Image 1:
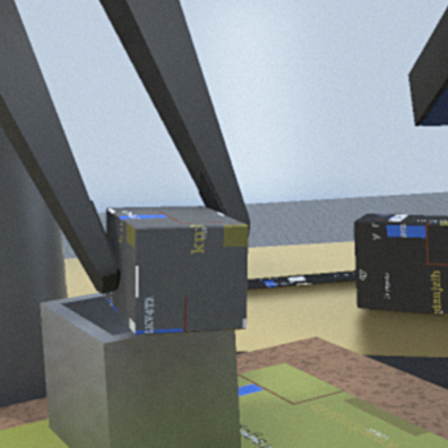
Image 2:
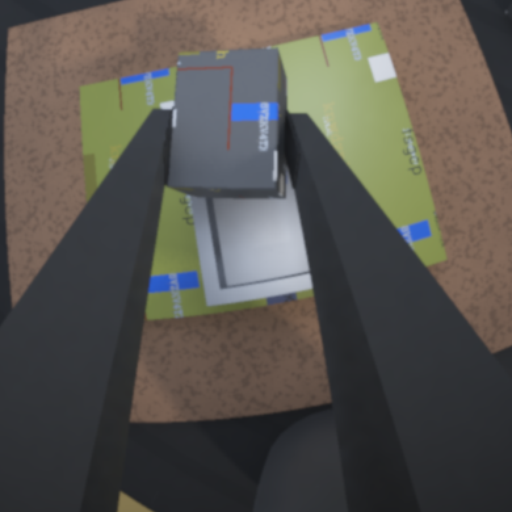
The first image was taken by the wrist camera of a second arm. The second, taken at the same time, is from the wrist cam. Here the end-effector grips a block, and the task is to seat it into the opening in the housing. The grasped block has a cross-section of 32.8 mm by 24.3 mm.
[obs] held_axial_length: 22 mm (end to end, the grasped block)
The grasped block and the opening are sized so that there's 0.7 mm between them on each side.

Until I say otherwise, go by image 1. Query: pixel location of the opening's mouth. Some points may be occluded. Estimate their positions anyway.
(132, 309)
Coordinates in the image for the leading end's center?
(171, 314)
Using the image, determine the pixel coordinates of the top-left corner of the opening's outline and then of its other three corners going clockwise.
(60, 303), (148, 287), (211, 315), (112, 335)
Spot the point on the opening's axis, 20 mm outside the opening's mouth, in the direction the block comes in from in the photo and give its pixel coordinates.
(127, 230)
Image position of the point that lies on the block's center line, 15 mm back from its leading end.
(172, 248)
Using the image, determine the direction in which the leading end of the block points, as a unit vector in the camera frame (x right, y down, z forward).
[-0.01, 1.00, 0.06]
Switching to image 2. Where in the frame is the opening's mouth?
(257, 219)
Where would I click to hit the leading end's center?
(242, 138)
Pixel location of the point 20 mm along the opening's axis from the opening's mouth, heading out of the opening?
(250, 214)
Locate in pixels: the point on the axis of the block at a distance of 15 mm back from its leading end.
(230, 124)
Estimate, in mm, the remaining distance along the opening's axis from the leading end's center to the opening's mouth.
4 mm
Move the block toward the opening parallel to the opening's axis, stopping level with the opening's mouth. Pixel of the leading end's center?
(243, 141)
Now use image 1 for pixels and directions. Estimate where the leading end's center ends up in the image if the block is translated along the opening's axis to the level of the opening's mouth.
(172, 330)
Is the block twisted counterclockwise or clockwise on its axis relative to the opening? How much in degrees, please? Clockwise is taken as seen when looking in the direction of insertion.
12.4 degrees clockwise
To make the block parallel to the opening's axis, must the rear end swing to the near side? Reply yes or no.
Yes
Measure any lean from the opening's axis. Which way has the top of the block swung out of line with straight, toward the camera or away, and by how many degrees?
Away from the camera, 1.9°
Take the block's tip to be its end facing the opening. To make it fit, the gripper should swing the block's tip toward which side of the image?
Right
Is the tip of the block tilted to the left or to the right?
The tip is tilted to the left.
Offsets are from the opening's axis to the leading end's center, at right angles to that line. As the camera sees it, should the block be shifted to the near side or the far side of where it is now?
the far side
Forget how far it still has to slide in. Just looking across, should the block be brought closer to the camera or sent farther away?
farther away
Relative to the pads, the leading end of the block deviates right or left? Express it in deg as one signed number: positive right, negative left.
-14.9
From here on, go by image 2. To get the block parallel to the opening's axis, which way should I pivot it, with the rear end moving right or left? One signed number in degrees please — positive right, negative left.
4.5
